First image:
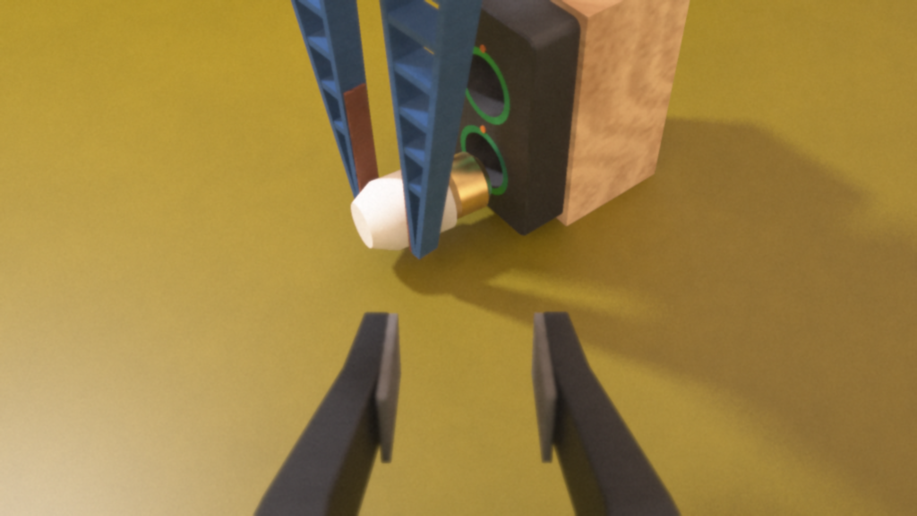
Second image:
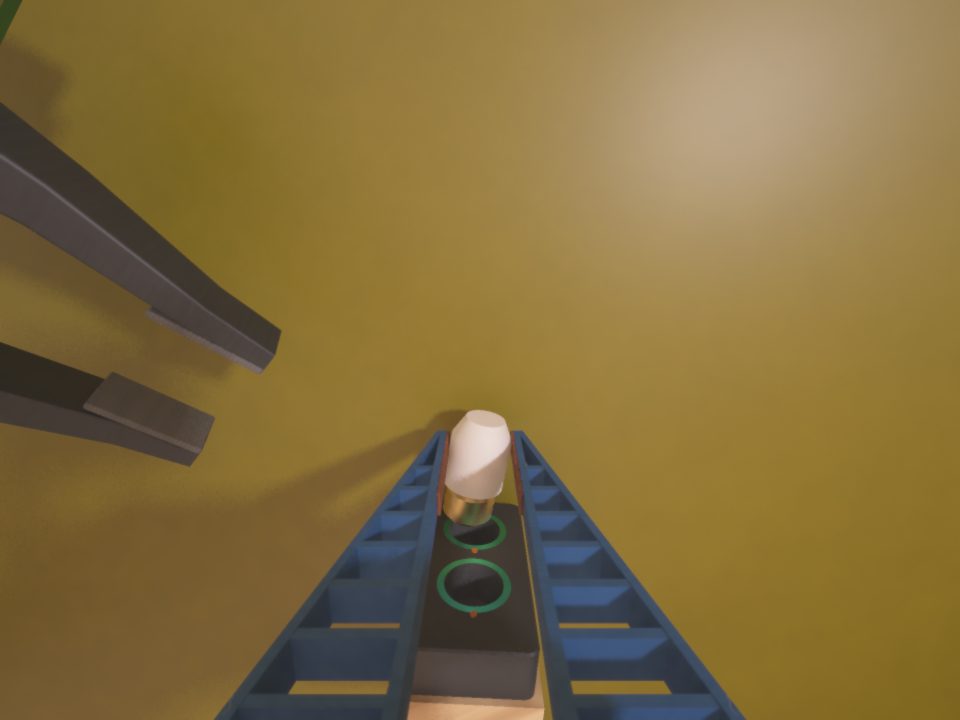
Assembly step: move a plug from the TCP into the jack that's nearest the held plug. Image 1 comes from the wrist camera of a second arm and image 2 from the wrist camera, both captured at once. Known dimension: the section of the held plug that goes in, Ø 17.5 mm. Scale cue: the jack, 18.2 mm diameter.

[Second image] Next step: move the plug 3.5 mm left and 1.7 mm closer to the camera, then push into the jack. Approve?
No. That move goes the wrong way. Tilt the plug's tail end 7 deg left, pivoting on its leading end. Shift the plug 3.5 mm right and 1.7 mm closer to the camera. Then push it straight in.
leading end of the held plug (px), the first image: [480, 176]
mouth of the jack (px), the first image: [483, 160]
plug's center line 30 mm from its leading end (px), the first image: [389, 214]
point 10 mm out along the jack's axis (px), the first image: [456, 174]
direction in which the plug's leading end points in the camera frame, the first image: [0.87, -0.38, 0.32]
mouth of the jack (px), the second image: [474, 529]
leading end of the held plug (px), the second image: [465, 516]
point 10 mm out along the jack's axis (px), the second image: [476, 504]
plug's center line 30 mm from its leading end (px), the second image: [481, 441]
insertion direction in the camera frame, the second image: [-0.06, 0.96, 0.27]
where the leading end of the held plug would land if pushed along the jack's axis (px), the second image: [465, 525]
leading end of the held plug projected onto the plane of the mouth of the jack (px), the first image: [491, 171]
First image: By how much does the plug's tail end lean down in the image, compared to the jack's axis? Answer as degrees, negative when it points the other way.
-6
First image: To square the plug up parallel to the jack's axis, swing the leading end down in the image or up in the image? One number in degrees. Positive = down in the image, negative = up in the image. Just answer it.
-6
